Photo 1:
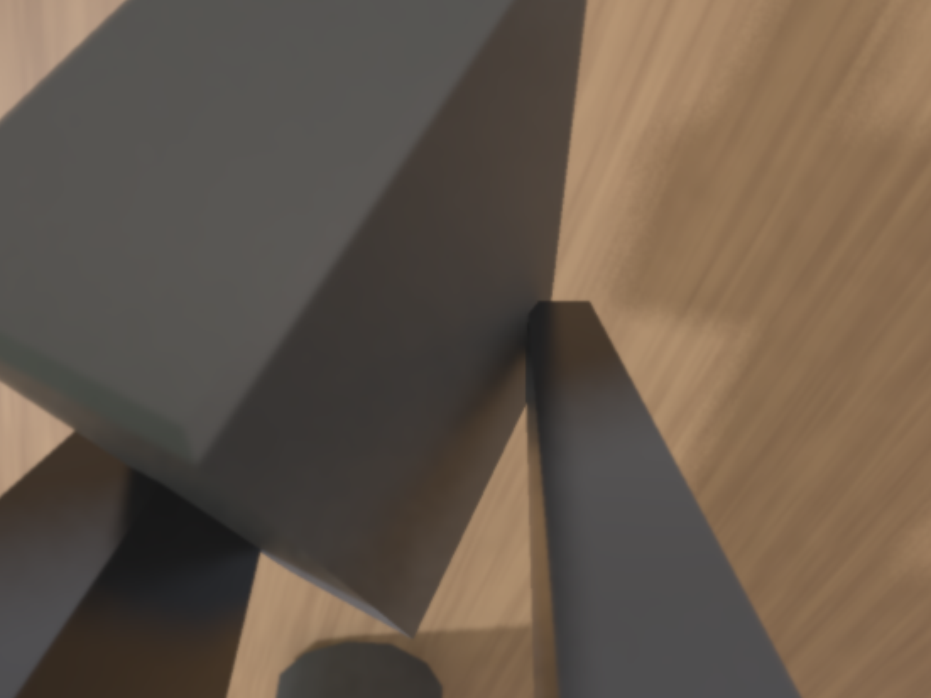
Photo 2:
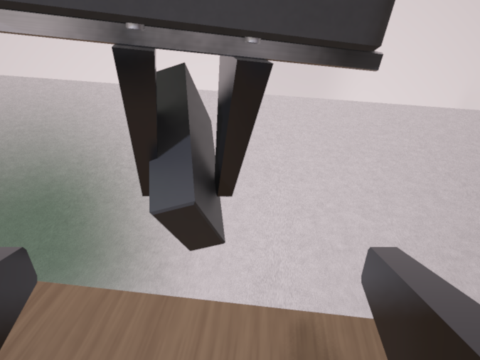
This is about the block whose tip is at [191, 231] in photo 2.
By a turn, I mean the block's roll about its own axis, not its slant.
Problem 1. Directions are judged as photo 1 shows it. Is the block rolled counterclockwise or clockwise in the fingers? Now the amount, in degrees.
clockwise, 26 degrees
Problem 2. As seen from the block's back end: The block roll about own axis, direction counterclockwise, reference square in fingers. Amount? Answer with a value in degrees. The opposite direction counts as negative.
-26
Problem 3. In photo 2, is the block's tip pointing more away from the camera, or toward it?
toward
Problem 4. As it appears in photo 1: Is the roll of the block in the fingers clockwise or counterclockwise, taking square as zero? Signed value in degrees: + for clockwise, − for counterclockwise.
26
